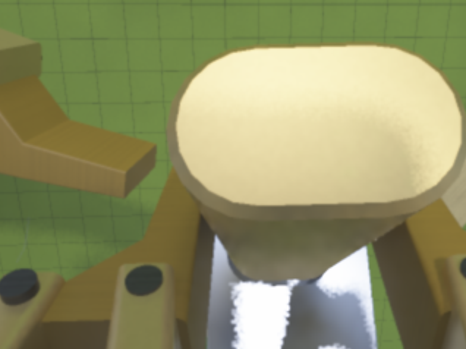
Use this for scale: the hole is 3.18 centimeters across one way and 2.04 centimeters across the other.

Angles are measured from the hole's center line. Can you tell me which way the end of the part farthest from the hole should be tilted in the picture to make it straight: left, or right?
Right
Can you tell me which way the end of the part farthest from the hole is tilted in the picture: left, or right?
Left
